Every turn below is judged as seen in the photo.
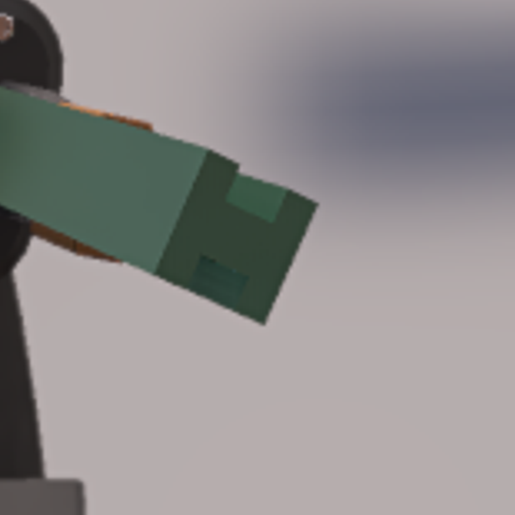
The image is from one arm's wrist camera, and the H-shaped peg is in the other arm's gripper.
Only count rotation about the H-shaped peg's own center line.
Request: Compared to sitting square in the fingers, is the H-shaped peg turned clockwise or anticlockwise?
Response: Clockwise
